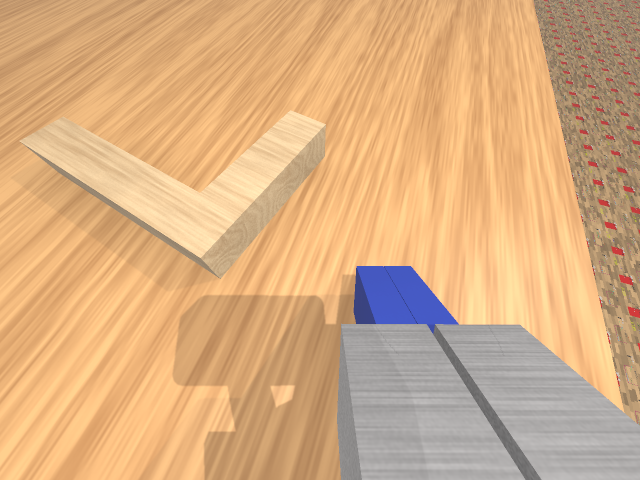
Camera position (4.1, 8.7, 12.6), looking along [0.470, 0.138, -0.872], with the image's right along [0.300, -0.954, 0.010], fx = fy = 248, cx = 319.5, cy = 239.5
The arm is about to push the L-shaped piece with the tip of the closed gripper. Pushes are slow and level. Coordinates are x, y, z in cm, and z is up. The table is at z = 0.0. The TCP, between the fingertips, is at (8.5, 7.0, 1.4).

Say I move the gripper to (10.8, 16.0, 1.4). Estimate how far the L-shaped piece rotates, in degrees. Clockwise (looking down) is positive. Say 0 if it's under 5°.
0

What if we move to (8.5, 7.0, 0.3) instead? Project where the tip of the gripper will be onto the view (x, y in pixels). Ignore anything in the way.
(375, 294)
